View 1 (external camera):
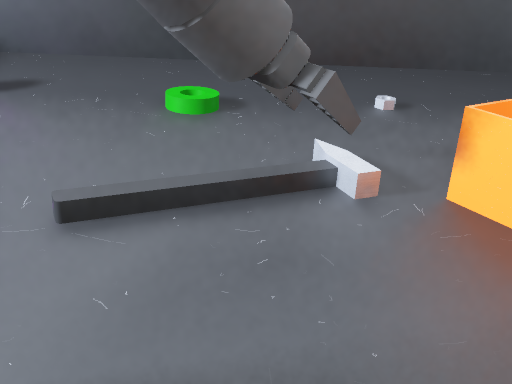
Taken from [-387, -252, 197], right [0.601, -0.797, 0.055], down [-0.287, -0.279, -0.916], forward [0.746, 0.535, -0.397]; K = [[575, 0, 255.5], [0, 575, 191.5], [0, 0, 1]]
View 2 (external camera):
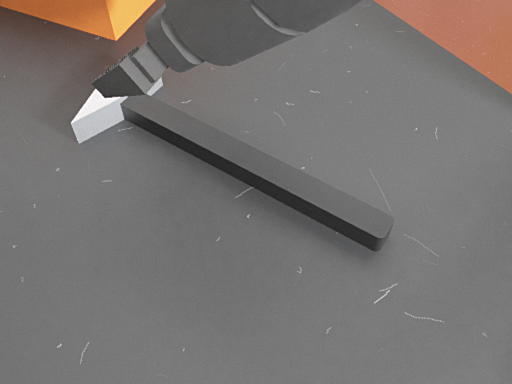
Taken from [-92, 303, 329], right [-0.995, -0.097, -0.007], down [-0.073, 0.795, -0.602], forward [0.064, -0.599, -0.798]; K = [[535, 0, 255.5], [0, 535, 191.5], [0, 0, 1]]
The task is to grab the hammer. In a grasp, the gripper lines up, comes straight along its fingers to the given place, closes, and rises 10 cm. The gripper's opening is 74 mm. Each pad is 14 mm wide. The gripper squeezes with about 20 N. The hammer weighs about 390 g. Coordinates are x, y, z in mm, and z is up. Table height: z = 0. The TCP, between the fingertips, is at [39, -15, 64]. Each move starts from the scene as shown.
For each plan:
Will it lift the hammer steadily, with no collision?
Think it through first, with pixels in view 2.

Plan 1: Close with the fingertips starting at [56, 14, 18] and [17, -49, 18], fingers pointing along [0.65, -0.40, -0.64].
Open fingertips: [111, 126] and [173, 76]
Their height above the table: 18 mm
Way in: clear.
The fingers overlap it by 9 mm from their tips.
Width at the pads: 22 mm
Once gripped, the pads press on it about 5° from head-on.
Weight: about 390 g
Center of mass: [138, 103]
The pads can hold that.
Answer: Yes.

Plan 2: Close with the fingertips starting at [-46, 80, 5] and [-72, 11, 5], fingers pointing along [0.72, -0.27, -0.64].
Open fingertips: [227, 211] and [269, 144]
Their height above the table: 5 mm
Way in: a finger hits the table at [276, 148].
Answer: No.

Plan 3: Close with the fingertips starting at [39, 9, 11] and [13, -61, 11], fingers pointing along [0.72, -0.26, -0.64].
Open fingertips: [135, 128] and [181, 74]
Their height above the table: 11 mm
Way in: clear.
The fingers overlap it by 20 mm from their tips.
Width at the pads: 23 mm
Once gripped, the pads press on it head-on.
Weight: about 390 g
Center of mass: [138, 103]
The pads can hold that.
Answer: Yes.
